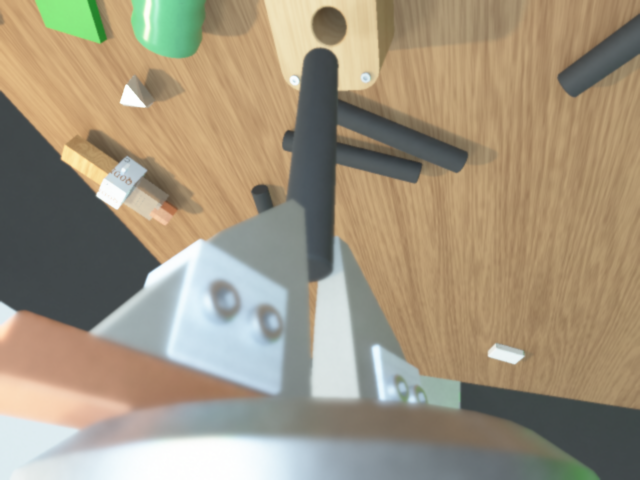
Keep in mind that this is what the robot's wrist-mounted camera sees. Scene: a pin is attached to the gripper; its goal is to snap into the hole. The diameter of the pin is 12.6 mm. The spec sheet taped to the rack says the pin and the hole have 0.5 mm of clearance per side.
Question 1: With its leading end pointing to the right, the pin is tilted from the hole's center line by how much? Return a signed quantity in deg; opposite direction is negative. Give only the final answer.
-14
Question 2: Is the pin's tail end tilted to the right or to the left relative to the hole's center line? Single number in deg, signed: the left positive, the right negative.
-14
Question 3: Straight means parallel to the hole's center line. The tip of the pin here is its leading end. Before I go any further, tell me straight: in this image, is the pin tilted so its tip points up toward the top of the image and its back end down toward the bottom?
Yes
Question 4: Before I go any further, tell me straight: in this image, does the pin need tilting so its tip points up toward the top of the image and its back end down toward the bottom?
No
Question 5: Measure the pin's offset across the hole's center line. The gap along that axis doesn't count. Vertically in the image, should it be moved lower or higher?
Higher
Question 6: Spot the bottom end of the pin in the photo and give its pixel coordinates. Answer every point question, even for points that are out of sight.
(320, 63)
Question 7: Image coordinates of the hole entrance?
(329, 27)
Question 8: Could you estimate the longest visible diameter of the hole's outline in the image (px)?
40 px
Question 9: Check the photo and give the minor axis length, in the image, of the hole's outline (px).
34 px
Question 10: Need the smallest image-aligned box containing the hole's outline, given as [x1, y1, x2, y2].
[311, 6, 346, 45]
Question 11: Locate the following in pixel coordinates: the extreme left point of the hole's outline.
(311, 25)
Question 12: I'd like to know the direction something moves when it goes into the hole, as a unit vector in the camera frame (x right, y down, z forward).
[0.28, -0.74, 0.61]
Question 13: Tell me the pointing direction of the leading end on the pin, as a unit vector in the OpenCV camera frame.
[0.04, -0.83, 0.56]
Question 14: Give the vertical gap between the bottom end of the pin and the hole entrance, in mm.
21.4 mm
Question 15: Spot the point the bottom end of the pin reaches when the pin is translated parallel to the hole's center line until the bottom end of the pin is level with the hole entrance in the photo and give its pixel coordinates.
(336, 38)
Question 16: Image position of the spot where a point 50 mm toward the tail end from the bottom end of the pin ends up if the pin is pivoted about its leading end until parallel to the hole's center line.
(267, 147)
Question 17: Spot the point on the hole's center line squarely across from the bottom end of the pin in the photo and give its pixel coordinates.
(312, 51)
